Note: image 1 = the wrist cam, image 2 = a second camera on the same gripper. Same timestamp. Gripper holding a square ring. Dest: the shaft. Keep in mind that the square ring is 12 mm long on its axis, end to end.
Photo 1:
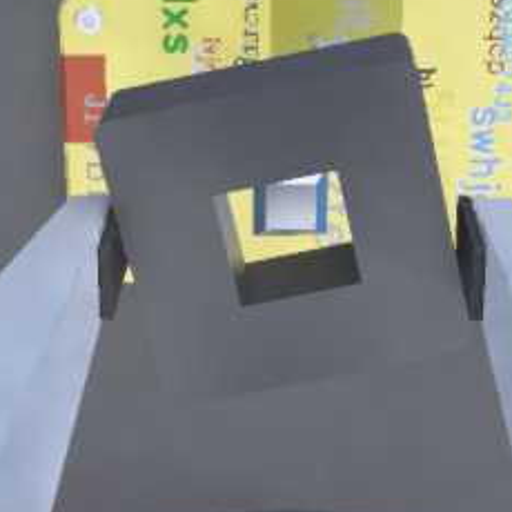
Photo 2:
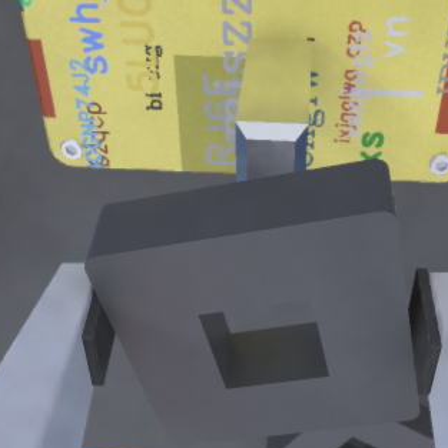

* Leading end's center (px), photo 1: (288, 199)
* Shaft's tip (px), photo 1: (290, 206)
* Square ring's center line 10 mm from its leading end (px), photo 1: (288, 232)
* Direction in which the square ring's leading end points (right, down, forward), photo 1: [-0.03, -0.26, 0.96]
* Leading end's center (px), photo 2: (268, 290)
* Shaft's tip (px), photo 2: (270, 161)
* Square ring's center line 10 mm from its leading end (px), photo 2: (266, 336)
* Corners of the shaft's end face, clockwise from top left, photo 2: (246, 139), (295, 141), (293, 182), (246, 180)
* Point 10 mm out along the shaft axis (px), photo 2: (266, 196)
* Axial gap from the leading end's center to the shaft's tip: 2.03 cm
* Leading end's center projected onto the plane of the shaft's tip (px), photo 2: (274, 213)
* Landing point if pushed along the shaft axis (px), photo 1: (285, 143)
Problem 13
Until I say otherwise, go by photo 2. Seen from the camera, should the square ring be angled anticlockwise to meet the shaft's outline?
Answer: No
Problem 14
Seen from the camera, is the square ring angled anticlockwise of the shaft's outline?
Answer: Yes
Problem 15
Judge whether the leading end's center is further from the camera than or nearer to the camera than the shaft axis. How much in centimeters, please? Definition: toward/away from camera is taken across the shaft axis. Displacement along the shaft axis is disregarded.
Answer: 1.04 cm further
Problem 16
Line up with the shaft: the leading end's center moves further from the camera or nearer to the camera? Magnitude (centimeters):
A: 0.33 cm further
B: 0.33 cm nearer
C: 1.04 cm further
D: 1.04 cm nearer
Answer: D
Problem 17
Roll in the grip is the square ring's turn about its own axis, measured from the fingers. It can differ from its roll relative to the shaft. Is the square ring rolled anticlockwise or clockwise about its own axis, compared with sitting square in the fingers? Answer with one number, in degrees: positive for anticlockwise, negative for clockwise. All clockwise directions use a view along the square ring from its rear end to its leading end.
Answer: 13
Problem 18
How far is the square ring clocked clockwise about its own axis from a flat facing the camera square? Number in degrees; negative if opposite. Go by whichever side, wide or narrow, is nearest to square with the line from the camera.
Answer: -13
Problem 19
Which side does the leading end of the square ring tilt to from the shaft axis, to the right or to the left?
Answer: Left
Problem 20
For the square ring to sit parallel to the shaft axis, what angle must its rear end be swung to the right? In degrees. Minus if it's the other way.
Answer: -2
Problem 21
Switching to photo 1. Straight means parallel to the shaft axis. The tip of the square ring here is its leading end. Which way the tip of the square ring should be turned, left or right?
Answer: It should be turned to the left.
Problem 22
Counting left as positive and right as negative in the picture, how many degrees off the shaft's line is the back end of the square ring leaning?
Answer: 2°
